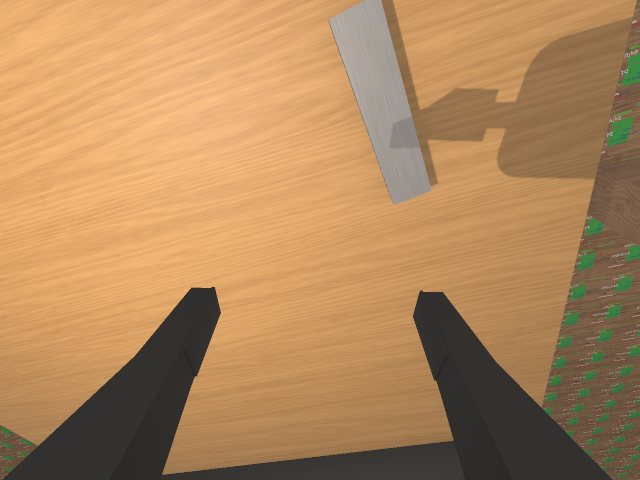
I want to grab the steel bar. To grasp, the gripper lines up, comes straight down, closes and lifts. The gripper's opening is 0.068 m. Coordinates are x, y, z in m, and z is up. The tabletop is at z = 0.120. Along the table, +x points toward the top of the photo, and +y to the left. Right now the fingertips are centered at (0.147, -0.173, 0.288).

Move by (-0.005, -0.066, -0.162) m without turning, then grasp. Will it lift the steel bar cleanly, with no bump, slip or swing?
No
